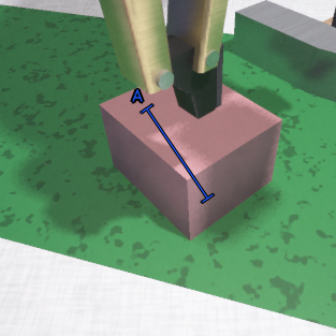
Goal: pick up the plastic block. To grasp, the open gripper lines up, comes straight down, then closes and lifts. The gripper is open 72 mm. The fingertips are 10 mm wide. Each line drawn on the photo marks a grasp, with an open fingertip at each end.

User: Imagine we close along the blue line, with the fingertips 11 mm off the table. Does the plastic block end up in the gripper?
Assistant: No
